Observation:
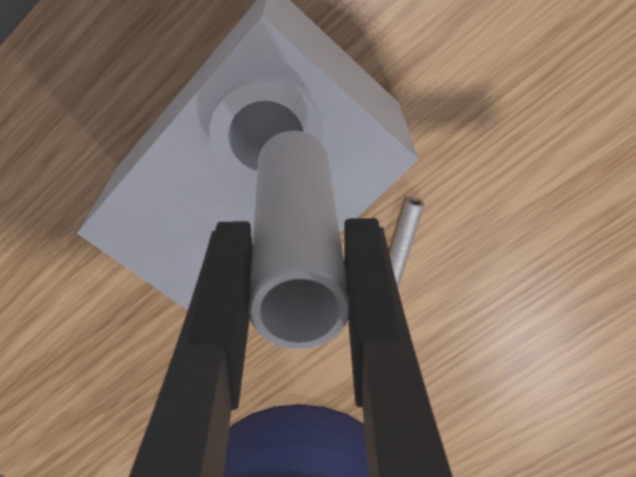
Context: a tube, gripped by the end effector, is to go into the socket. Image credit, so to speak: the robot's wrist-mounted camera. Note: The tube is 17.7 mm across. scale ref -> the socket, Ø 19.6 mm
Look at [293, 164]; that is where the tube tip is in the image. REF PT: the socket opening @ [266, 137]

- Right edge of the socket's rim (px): [303, 141]
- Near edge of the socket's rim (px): [269, 101]
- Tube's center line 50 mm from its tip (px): [298, 277]
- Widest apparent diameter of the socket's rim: 76 px
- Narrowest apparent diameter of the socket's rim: 71 px
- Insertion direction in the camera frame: [0.00, -0.50, 0.87]
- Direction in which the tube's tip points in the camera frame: [-0.04, -0.52, 0.85]
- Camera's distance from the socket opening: 17.9 cm
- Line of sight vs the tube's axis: 25 deg
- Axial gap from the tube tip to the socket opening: 9.6 mm
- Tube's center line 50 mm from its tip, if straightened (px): [288, 271]
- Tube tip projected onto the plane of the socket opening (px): [294, 149]
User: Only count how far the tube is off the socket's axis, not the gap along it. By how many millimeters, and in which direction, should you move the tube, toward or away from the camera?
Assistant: 2.5 mm toward the camera
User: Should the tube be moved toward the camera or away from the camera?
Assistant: toward the camera
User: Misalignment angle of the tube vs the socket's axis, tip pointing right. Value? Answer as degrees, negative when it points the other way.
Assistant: -2
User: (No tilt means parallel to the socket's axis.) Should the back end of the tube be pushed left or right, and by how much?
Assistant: Left, 2°
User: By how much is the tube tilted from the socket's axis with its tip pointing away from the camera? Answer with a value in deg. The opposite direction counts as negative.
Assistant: -1
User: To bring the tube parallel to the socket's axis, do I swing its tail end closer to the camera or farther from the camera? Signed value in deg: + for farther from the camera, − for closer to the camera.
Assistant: -1
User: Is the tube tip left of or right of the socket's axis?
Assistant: Right
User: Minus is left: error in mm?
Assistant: 7.5 mm
